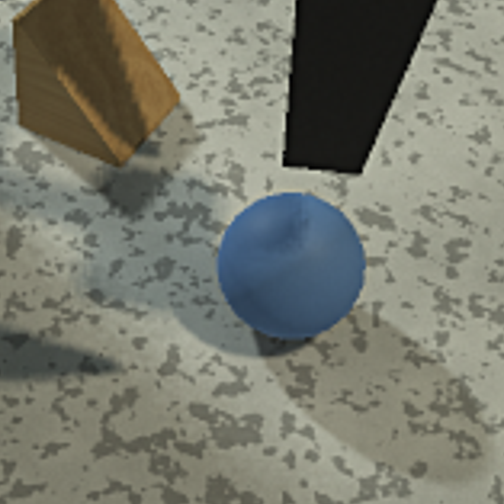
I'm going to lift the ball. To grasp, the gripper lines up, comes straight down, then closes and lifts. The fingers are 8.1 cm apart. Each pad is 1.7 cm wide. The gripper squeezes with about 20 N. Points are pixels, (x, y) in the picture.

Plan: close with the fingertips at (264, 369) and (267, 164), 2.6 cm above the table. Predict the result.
It's held firmly, and lifts cleanly.
